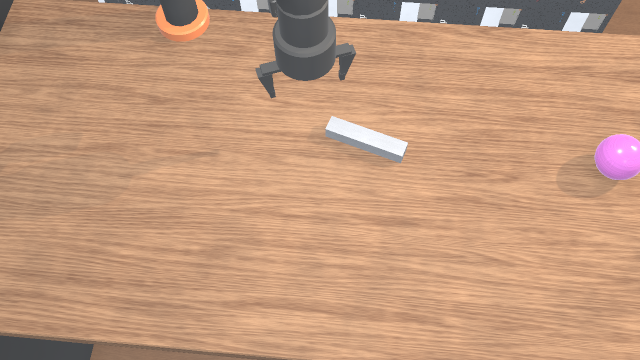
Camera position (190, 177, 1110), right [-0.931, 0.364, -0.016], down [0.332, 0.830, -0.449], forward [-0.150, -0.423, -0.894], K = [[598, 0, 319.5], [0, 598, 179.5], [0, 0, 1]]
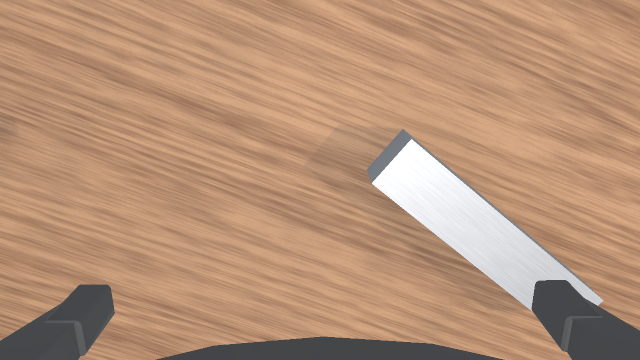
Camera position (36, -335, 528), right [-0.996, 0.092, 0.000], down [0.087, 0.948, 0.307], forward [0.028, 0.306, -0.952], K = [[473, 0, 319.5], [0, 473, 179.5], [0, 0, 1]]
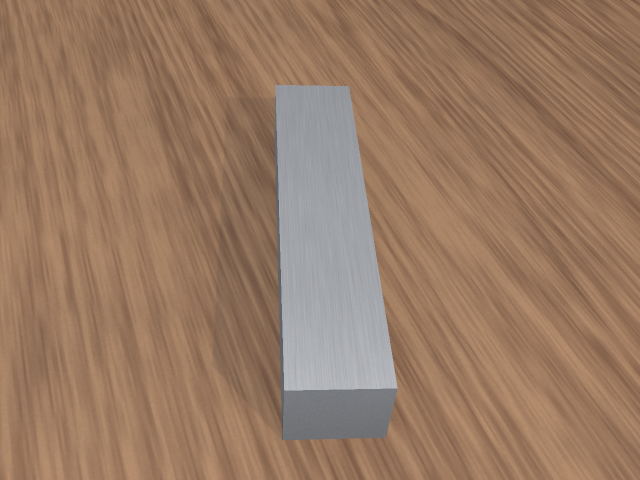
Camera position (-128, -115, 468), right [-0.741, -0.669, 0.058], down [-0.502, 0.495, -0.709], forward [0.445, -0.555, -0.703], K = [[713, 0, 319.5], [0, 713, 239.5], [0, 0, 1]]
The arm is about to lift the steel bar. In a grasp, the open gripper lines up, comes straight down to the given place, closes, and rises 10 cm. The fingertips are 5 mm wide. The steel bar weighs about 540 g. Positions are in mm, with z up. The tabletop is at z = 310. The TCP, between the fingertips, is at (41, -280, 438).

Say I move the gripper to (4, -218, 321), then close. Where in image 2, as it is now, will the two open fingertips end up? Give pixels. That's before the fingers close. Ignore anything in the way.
(315, 270) and (500, 269)

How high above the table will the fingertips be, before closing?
11 mm

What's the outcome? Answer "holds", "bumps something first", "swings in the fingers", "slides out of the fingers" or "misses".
bumps something first
